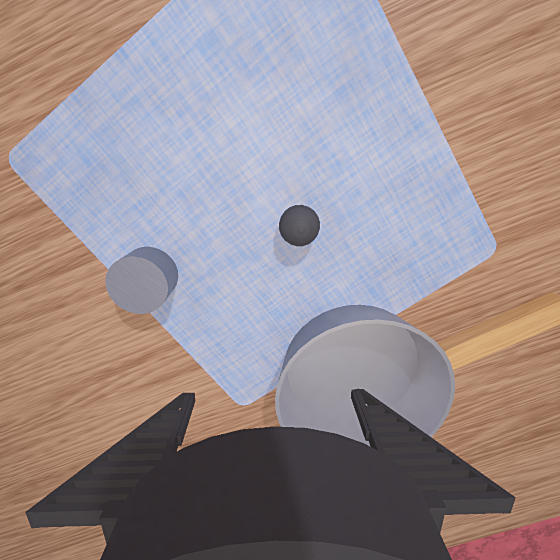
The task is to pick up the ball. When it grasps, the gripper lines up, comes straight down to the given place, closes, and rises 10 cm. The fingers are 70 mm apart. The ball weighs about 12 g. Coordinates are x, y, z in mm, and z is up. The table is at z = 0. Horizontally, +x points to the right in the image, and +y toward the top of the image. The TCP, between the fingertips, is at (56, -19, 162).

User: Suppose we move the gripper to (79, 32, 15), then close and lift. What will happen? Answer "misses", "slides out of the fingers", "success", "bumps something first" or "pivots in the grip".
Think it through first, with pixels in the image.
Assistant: Open fingertips: (257, 222) and (342, 222)
Their height above the table: 15 mm
Way in: clear.
The fingers overlap it by 18 mm from their tips.
Width at the pads: 32 mm
Once gripped, the pads press on it head-on.
Weight: about 12 g
Center of mass: (299, 225), 2 mm horizontally from the middle of where it's gripped
The pads can hold that.
Answer: success

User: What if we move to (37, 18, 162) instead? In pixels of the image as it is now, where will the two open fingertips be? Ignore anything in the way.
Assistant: (140, 321) and (312, 318)

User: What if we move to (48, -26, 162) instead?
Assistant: (180, 408) and (333, 405)
